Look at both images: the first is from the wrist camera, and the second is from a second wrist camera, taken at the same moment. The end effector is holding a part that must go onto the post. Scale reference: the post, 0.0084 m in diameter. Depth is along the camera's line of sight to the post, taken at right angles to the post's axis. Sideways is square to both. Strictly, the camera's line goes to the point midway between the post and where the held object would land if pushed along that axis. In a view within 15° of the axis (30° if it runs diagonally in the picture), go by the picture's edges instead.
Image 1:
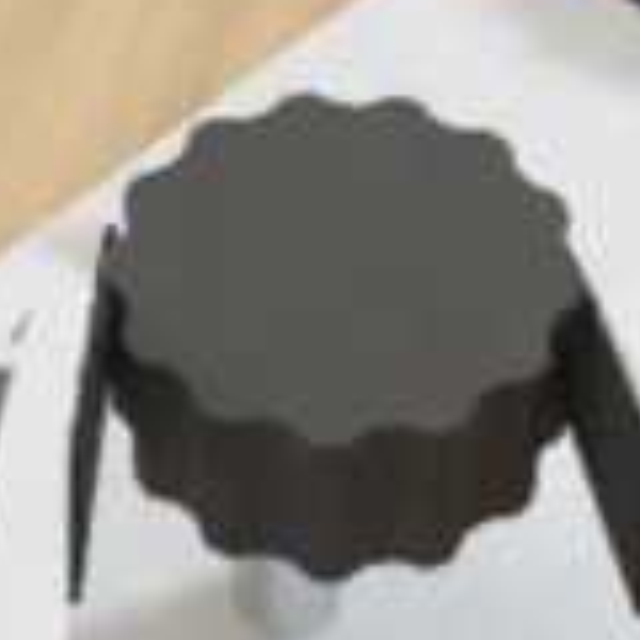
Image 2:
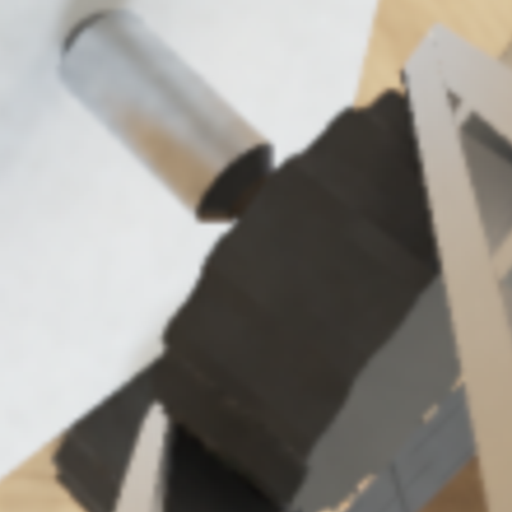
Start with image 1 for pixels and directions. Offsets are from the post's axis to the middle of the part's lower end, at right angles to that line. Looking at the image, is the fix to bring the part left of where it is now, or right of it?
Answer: The fix is to bring it left.
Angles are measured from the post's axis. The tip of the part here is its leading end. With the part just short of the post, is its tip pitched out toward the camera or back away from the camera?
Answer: Out toward the camera
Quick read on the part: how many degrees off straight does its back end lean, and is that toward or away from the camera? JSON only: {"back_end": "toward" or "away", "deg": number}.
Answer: {"back_end": "away", "deg": 2}
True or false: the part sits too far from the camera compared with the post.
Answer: True
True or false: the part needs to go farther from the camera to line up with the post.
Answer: False
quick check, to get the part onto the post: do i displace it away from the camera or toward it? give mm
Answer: toward the camera, 1 mm
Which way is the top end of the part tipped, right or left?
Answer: It's tipped left.
